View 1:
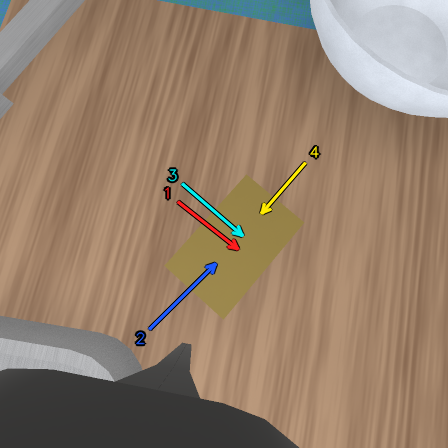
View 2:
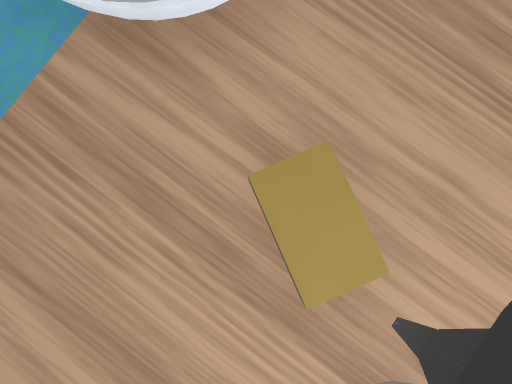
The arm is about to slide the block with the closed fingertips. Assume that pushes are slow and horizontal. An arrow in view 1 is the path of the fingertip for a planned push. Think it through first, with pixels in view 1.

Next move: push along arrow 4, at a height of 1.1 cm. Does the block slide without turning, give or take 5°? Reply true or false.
Center of mass: [234, 245]
Path: [304, 163] to [262, 212]
The line of the push goes through the center of mass.
That leaves almost no lever to turn it.
Answer: true
